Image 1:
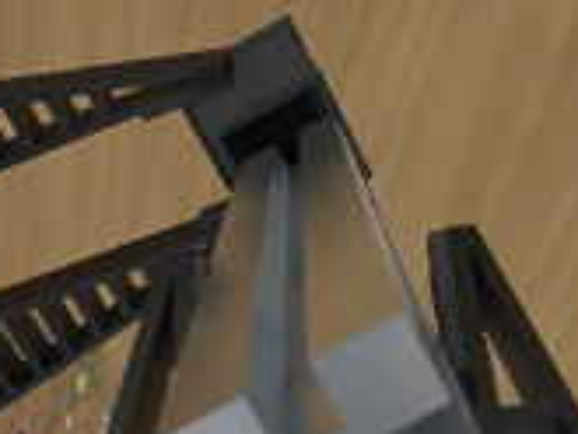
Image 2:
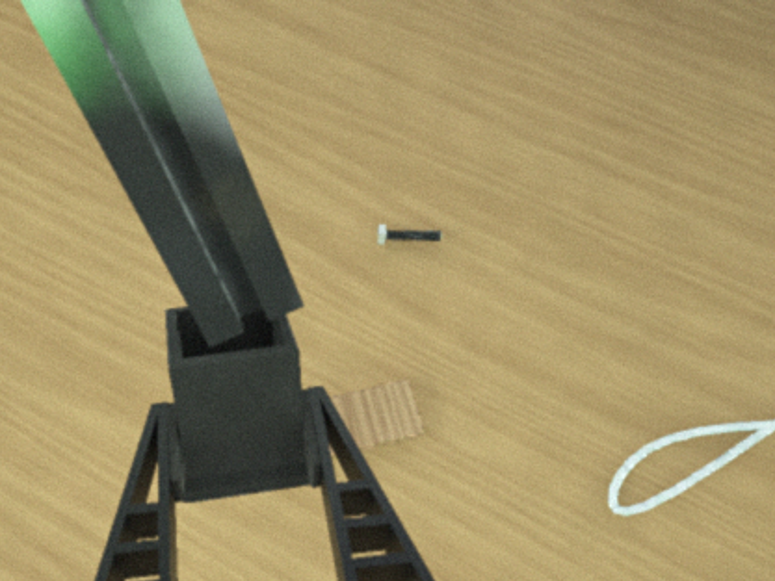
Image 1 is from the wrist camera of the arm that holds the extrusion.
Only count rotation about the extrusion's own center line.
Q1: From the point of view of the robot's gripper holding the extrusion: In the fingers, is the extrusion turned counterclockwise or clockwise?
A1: counterclockwise
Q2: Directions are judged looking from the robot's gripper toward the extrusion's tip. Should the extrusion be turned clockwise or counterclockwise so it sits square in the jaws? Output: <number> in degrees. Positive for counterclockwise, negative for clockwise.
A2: -22.4
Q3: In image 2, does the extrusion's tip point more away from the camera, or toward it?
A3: away
